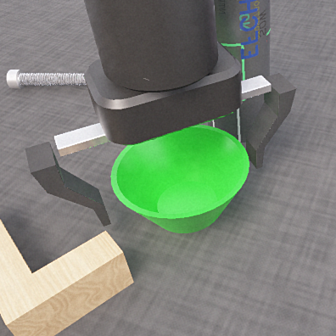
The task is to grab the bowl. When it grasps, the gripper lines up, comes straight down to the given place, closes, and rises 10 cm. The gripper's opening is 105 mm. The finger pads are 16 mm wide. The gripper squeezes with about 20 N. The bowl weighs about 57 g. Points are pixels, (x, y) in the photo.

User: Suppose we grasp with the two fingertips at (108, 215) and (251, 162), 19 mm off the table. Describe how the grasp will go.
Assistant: It's held firmly, and lifts cleanly.
